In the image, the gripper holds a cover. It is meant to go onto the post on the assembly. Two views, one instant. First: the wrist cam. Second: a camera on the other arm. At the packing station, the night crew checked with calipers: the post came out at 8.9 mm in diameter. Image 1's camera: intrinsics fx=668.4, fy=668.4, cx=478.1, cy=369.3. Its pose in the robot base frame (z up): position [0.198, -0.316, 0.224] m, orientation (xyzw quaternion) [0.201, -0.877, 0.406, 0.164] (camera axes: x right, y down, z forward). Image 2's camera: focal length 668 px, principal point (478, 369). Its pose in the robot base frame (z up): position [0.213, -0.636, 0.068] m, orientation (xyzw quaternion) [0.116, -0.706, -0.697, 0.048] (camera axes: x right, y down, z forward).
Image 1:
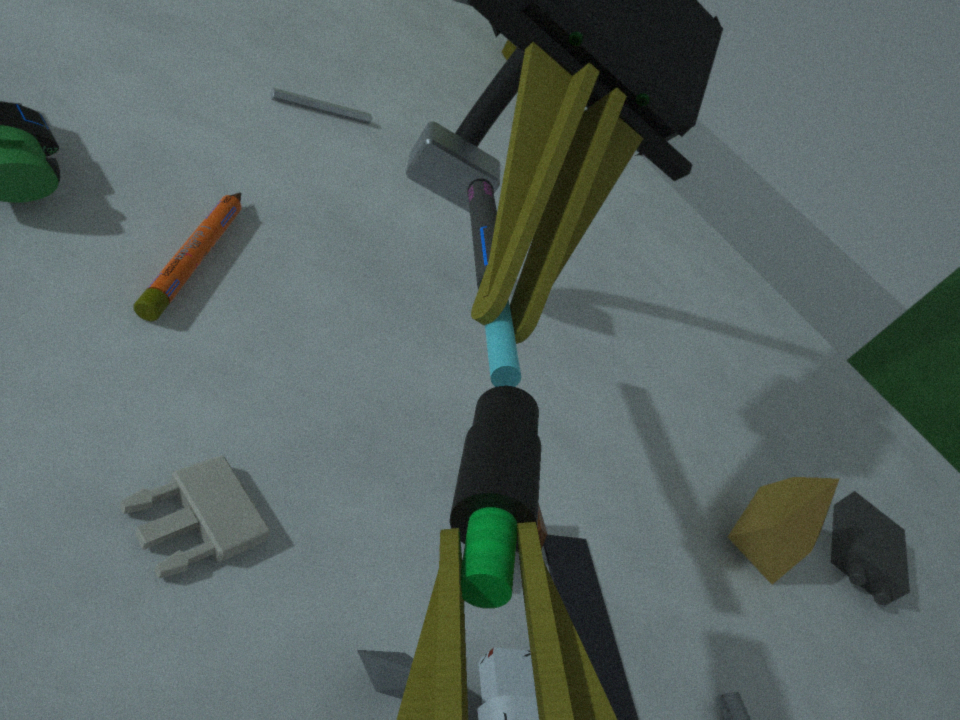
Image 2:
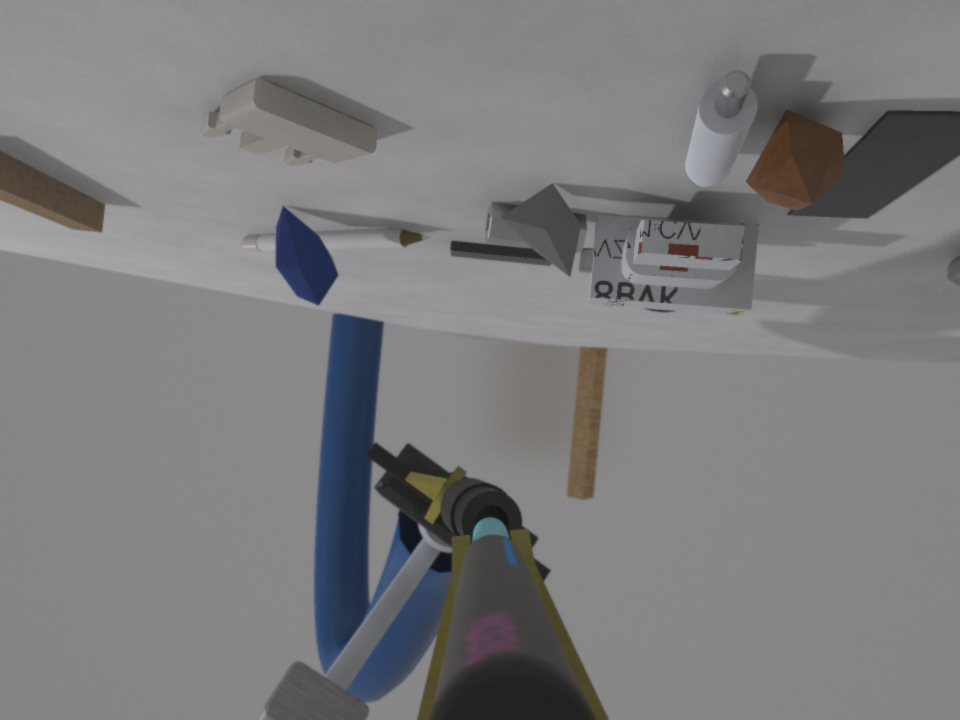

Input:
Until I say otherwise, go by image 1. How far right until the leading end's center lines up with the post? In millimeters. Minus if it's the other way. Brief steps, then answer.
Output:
Leading end at (507, 410), post at (505, 377)
Gap along the axis ≈ 11.8 mm
Pushed straight on, it lands at (503, 383)
Its miss has a component of 2.9 px left
Scale that way ≈ 3.46 px/mm
Offset = 2.9 / 3.46 = 0.8 mm
Answer: +0.8
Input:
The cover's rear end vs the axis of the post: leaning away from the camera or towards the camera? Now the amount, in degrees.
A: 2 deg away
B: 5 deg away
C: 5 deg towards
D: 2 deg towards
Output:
C
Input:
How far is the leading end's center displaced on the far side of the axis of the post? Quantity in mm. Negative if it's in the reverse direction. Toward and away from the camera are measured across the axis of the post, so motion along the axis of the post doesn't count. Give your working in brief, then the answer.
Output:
Leading end at (507, 410), post at (505, 377)
Gap along the axis ≈ 11.8 mm
Pushed straight on, it lands at (503, 383)
Its miss has a component of 5.4 px away from the camera
Scale that way ≈ 2.67 px/mm
Offset = 5.4 / 2.67 = 2.0 mm
Answer: +2.0
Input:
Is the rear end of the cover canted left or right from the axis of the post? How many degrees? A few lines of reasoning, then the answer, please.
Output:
Leading end at (507, 410)
50 mm back along its center line: (489, 553)
If it were straight, that would be at (527, 563)
The difference has a component of 35.8 px left
At about 4.61 px/mm, that's 35.8 / 4.61 = 7.8 mm
Its rear end leans asin(7.8 / 50) = 9° that way, so its leading end points right
Answer: Left, 9 deg
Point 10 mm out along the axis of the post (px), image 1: (509, 400)
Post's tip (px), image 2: (490, 534)
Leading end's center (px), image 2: (492, 522)
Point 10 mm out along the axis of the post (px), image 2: (489, 530)
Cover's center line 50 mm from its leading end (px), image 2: (465, 504)
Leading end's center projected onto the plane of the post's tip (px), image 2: (492, 526)
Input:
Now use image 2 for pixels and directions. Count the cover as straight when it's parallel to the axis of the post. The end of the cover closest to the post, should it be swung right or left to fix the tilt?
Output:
It should be swung left.
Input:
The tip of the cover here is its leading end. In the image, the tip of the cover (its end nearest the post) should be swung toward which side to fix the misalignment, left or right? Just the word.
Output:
left
